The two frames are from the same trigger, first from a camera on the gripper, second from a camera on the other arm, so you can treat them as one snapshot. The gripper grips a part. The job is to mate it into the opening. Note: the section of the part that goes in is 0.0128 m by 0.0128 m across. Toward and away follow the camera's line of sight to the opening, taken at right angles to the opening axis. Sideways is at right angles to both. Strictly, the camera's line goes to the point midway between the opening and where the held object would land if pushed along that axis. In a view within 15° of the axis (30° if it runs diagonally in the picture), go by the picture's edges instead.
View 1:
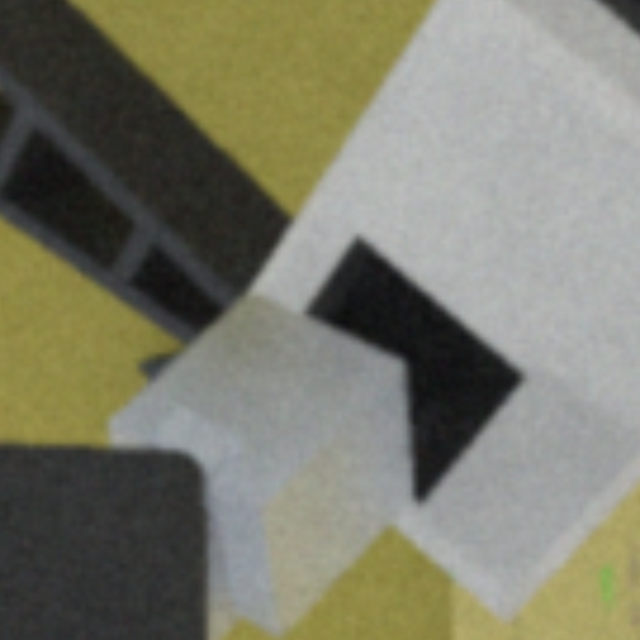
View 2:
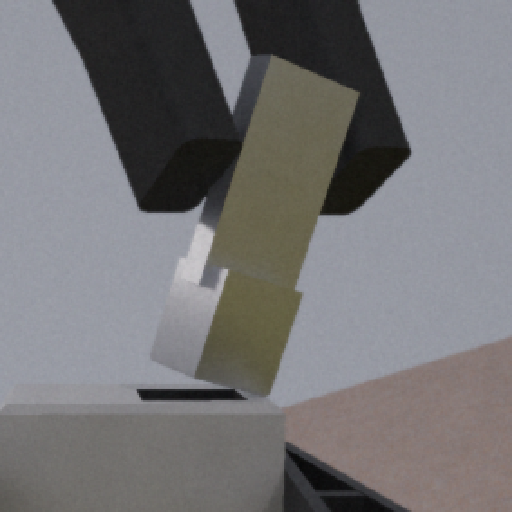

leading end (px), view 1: [335, 390]
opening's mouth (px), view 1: [390, 372]
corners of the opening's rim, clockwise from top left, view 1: [357, 232], [527, 376], [421, 505], [264, 368]
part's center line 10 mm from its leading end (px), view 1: [244, 481]
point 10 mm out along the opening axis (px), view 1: [317, 440]
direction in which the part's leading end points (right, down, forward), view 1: [0.67, -0.58, 0.46]
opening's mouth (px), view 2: [190, 394]
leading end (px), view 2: [207, 378]
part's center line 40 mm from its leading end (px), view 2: [297, 99]
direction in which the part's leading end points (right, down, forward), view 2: [-0.29, 0.95, 0.15]
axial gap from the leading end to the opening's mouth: 2.5 mm
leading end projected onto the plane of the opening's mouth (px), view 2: [207, 396]
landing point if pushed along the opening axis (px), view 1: [353, 374]
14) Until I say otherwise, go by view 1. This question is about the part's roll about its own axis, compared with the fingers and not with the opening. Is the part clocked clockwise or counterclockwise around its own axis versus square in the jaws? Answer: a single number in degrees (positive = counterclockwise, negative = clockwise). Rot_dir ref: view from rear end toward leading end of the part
-1
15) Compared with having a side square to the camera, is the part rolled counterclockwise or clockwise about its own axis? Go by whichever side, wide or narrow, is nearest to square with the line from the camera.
counterclockwise
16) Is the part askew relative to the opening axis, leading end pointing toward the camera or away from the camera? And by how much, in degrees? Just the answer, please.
toward, 17°
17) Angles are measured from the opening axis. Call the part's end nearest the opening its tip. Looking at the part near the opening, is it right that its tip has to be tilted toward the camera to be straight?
No
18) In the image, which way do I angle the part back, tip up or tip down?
Tip down
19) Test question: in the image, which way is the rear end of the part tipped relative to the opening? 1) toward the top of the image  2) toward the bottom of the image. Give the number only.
2
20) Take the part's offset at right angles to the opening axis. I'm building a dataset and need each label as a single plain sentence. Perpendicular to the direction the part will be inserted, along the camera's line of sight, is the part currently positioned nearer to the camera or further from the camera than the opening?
It is positioned further from the camera.
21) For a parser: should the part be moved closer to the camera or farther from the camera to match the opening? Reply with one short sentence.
It should be moved closer to the camera.
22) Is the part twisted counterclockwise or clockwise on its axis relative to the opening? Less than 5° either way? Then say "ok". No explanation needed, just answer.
counterclockwise
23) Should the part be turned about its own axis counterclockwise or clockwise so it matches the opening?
clockwise
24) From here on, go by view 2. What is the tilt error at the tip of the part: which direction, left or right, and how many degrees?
Left, 17°
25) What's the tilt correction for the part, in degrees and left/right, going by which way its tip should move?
17° right
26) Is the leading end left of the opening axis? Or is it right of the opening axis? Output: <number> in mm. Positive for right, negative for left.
2.4
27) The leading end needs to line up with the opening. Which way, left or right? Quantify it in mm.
left, 2.4 mm
